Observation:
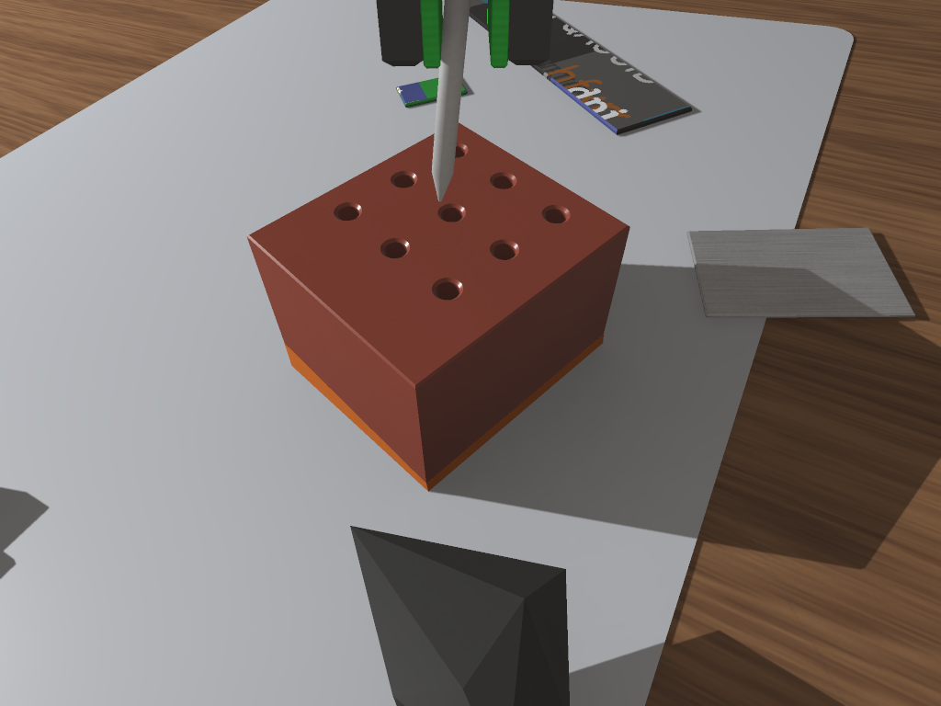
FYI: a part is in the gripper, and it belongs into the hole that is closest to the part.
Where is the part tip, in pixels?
[440, 200]

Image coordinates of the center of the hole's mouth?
[447, 288]

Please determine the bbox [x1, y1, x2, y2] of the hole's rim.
[435, 279, 459, 297]

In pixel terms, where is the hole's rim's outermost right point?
[459, 288]

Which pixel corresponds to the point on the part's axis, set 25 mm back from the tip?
[454, 41]

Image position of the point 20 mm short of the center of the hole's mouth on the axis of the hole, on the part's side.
[444, 201]

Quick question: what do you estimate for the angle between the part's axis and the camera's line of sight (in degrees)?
60°

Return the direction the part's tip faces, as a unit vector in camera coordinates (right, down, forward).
[-0.11, 0.73, 0.68]

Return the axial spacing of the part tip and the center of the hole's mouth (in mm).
17.5 mm

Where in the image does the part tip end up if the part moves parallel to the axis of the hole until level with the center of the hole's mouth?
[443, 276]

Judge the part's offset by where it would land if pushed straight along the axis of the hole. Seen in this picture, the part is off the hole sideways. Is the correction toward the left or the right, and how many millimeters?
Toward the right, 0.6 mm

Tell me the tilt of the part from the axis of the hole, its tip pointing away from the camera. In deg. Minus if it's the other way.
-9

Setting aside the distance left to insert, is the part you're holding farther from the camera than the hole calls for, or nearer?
Farther
